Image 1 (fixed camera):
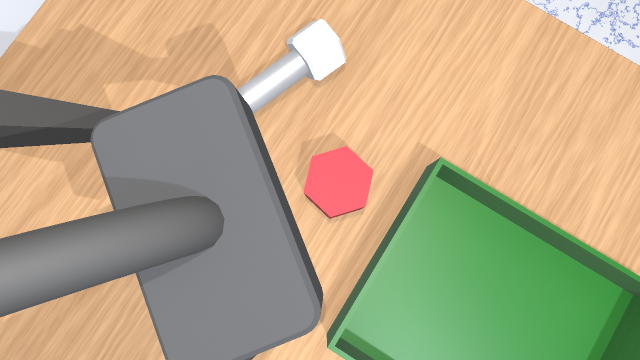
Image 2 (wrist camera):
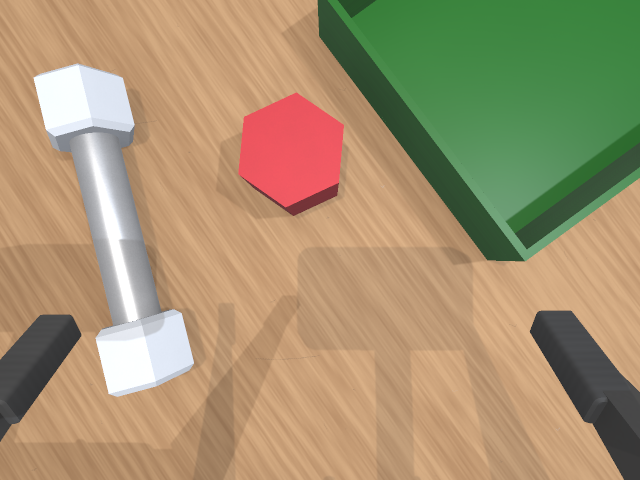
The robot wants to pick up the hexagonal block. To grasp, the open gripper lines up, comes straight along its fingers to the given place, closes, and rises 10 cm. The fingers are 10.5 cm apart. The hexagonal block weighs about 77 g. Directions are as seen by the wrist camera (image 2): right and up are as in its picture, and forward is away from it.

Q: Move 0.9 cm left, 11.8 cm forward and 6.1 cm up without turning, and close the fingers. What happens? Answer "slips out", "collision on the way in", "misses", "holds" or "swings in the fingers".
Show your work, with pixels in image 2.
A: Open fingertips: (198, 164) and (392, 161)
Their height above the table: 2.1 cm
Way in: clear.
The fingers overlap it by 2.5 cm from their tips.
Width at the pads: 5.0 cm
Once gripped, the pads press on it head-on.
Weight: about 77 g
Center of mass: (294, 159)
The pads can hold that.
Answer: holds

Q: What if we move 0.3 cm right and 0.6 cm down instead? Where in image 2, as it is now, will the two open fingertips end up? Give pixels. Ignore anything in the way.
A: (90, 349) and (544, 346)

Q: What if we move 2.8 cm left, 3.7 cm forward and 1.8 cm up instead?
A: (64, 246) and (382, 242)

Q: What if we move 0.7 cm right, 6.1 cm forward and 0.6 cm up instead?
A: (194, 274) and (463, 271)

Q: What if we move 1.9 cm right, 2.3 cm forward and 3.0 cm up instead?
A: (192, 204) and (555, 199)

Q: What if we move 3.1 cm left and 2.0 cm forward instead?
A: (16, 310) and (382, 307)
